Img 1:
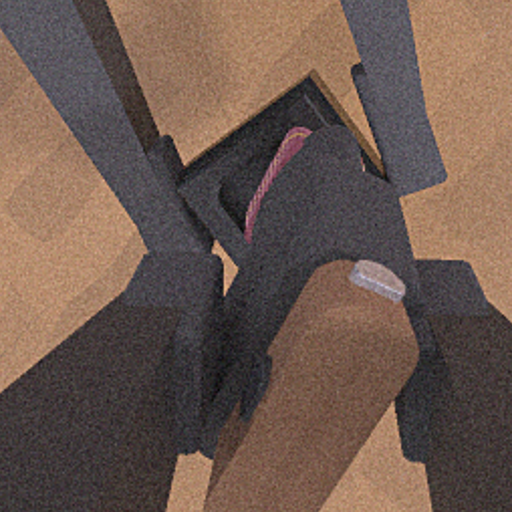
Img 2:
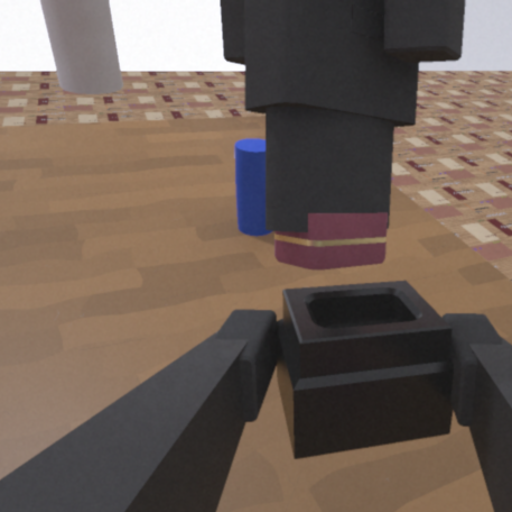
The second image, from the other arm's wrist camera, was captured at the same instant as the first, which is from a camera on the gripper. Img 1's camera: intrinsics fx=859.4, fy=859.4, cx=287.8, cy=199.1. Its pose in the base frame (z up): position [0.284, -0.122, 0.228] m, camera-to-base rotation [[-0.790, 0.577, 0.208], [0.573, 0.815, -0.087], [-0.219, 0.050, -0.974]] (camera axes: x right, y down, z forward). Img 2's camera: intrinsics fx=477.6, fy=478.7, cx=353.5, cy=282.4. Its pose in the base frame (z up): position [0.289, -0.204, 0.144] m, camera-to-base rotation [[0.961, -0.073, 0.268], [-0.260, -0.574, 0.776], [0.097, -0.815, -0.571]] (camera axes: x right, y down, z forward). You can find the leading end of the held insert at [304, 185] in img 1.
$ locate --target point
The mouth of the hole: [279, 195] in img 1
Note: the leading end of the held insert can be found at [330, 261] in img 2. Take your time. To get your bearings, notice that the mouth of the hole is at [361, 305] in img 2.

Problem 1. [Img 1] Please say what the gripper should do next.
Swing the held insert's tail end 4° to the left and 10° toward the top of the picture, pivoting on its tip. Twist it 26° clockwise, as seen from its tail end. Shift the held insert 5 mm to the left and 4 mm toward the bottom of the picture. Then slide it straight in.

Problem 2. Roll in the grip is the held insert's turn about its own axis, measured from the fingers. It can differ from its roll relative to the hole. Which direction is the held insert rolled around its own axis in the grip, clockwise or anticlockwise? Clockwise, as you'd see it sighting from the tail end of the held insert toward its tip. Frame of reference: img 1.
clockwise

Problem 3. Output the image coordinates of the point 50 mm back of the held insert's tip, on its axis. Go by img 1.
[305, 377]

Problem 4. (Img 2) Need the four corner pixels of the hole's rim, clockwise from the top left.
[306, 295], [395, 288], [421, 317], [320, 327]

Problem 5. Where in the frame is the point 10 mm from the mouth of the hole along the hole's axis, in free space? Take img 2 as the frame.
[363, 256]

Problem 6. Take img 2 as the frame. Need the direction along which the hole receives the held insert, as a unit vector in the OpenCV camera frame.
[-0.03, 0.92, 0.38]

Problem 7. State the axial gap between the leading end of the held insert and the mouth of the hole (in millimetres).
9 mm

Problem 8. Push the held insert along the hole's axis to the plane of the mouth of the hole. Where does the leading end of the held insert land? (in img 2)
[330, 309]

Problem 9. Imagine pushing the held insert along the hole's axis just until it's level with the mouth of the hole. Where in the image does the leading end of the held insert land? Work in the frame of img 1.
[308, 173]
